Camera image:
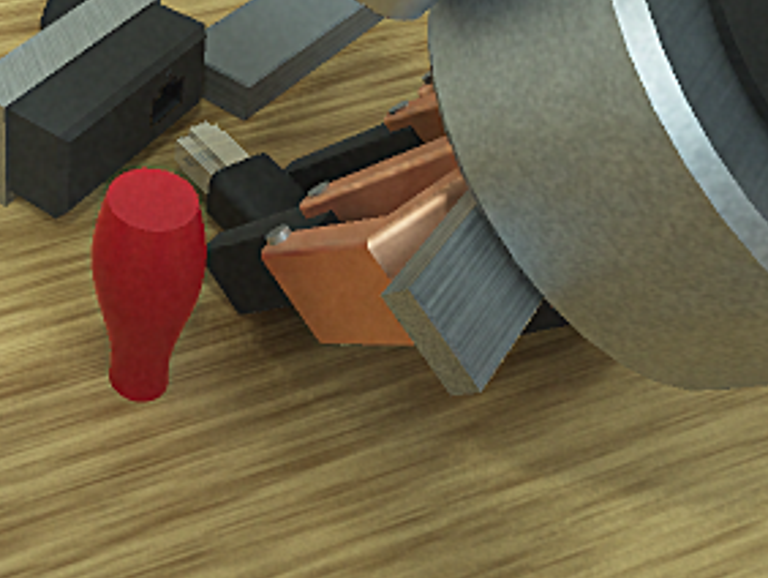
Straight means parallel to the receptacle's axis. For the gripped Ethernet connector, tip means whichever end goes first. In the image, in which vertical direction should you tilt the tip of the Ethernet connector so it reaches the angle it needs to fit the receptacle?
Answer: Down
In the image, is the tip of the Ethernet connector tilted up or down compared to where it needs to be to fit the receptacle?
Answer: up
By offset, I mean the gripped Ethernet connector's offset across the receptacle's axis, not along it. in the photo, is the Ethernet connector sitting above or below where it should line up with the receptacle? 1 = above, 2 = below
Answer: 2
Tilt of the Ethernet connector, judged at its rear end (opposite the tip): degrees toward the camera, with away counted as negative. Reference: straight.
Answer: 12.3°
